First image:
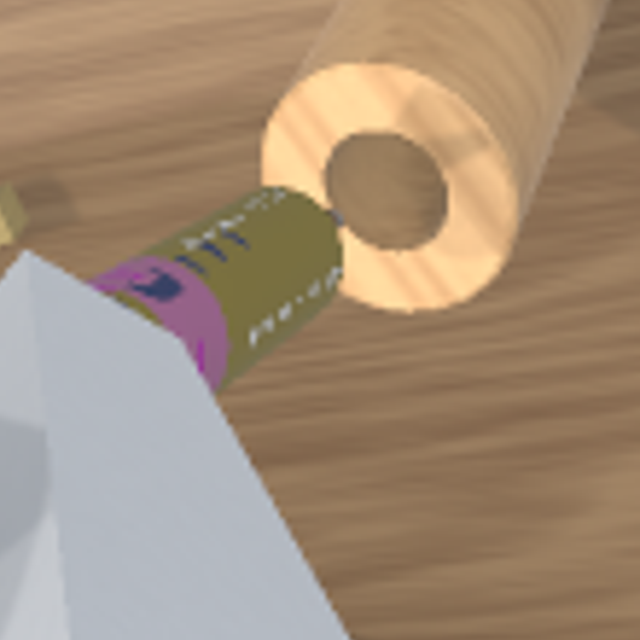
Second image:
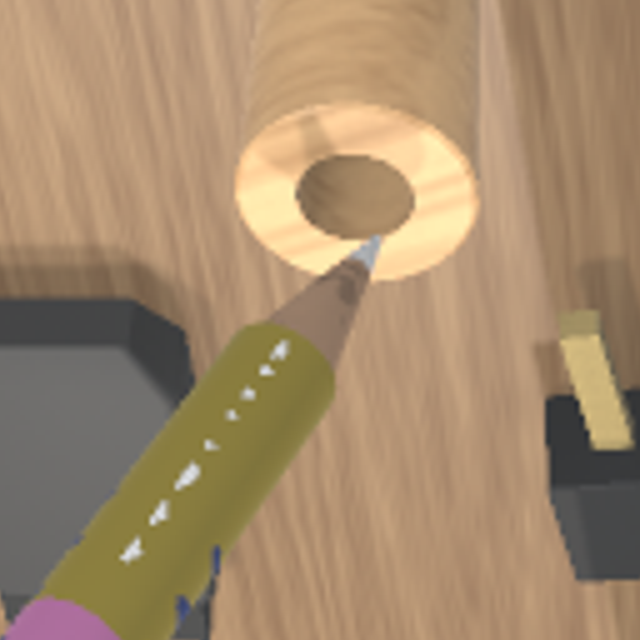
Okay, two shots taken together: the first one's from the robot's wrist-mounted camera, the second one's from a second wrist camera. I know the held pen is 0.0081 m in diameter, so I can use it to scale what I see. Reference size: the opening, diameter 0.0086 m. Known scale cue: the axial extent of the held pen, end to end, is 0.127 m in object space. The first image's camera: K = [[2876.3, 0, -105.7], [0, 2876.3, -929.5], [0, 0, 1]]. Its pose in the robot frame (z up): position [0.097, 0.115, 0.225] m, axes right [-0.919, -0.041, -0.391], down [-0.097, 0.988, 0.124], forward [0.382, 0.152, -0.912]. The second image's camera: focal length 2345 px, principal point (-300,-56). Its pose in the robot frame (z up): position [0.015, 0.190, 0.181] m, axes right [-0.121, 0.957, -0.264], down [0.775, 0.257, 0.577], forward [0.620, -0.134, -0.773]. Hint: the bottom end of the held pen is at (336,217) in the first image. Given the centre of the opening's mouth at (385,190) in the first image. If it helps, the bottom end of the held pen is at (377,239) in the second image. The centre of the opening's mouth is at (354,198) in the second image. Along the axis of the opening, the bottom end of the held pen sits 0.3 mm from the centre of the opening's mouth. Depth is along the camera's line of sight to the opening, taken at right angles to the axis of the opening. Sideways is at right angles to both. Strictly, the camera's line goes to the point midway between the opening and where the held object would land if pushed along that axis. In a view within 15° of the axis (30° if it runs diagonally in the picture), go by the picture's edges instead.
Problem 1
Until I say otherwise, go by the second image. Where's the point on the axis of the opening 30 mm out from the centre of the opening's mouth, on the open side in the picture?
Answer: (332,502)

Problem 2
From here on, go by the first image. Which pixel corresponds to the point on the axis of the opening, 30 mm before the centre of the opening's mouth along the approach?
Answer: (264,437)

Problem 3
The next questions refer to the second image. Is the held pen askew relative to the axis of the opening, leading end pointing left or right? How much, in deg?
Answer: 20 degrees right

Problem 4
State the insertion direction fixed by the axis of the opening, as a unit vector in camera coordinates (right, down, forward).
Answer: [0.26, -0.58, 0.77]

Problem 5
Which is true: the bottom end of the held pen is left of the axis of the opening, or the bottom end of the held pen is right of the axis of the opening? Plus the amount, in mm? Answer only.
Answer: 2 mm right

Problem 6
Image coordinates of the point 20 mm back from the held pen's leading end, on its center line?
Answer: (267,390)

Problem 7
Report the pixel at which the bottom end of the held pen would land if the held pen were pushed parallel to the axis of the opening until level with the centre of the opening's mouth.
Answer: (377,237)

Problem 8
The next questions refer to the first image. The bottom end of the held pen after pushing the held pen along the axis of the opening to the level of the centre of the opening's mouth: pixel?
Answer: (337,215)

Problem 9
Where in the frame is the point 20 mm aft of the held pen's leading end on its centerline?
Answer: (271,260)

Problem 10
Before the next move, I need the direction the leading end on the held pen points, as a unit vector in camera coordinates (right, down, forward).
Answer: [0.34, 0.23, 0.91]

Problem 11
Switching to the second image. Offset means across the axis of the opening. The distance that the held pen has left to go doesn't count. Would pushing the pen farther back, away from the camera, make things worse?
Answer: Yes

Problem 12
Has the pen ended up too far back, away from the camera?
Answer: Yes

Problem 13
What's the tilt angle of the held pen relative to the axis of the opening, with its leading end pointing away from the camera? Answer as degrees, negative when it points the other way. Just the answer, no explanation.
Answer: 6

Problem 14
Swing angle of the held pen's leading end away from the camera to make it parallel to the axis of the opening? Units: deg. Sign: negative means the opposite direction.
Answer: -6

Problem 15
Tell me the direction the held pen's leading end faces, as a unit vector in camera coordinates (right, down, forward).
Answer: [0.58, -0.44, 0.68]
